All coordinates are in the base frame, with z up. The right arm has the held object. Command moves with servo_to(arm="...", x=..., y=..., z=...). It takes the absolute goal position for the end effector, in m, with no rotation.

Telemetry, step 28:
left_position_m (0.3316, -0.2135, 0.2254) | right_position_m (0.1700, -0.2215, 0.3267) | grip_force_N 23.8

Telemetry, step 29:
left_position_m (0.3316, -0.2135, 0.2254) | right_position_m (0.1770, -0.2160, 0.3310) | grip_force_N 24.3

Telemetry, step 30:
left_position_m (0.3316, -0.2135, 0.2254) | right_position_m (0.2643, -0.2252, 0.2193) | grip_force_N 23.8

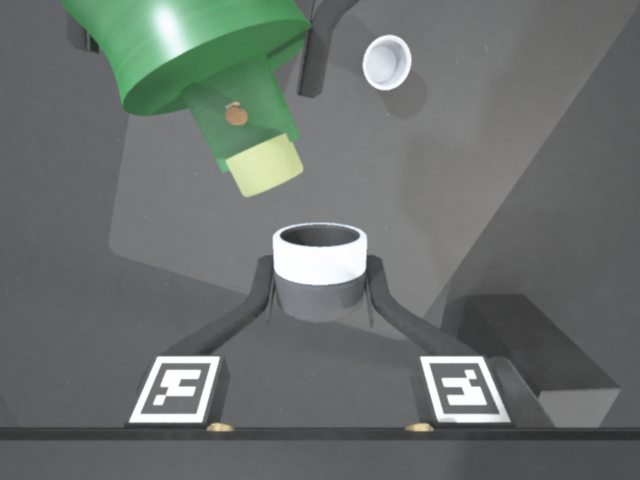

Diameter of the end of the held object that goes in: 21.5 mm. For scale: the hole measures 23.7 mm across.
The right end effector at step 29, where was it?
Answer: (0.1770, -0.2160, 0.3310)
